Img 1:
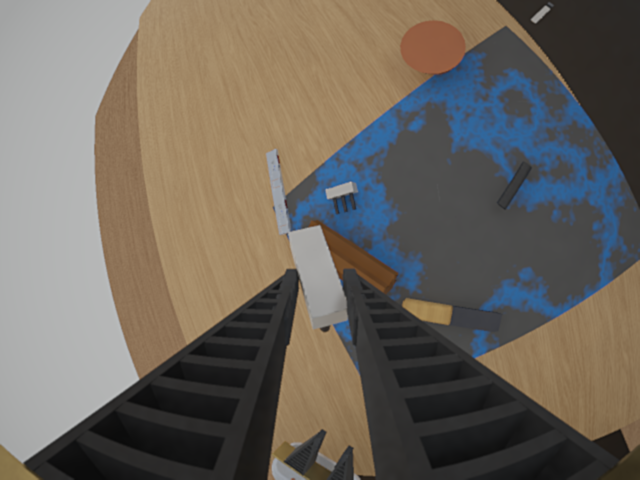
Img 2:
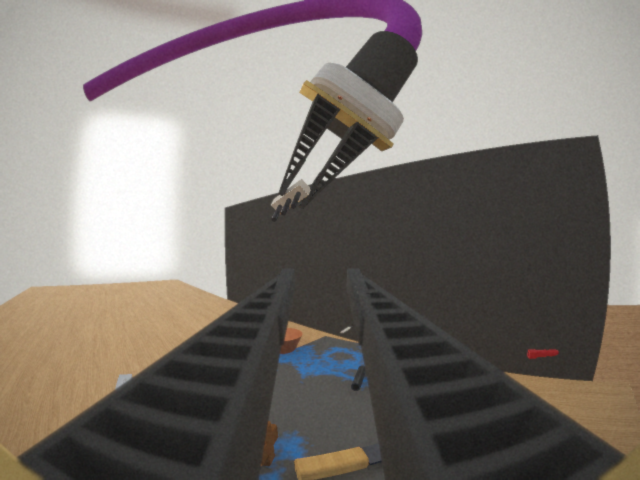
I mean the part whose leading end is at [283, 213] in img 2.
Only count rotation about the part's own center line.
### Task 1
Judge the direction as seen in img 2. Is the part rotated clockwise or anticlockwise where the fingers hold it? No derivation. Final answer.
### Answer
Clockwise

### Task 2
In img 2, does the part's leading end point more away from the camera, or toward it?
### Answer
Toward
